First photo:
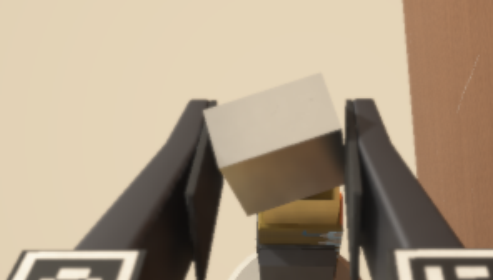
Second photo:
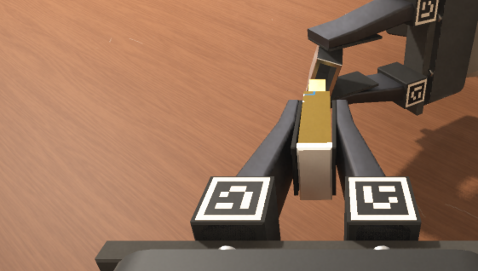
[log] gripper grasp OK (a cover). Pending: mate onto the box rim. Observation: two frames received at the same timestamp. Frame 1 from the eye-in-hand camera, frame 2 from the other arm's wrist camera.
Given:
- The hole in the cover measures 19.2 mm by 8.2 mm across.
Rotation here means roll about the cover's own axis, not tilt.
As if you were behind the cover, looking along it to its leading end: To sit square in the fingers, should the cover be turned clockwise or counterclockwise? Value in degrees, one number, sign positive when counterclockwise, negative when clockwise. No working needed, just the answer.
-17
